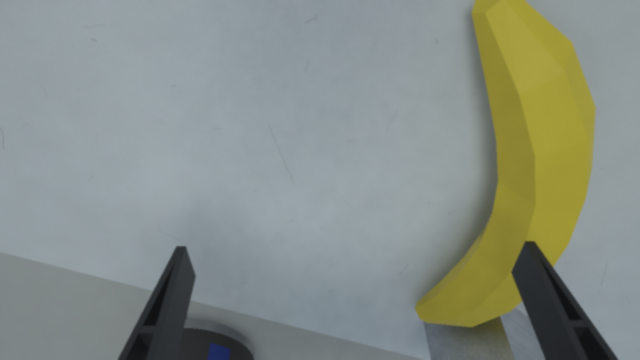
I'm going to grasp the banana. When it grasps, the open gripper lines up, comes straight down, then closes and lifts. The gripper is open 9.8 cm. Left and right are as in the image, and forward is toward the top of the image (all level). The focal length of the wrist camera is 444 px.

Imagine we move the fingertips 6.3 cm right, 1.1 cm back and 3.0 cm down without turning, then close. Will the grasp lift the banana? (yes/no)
yes
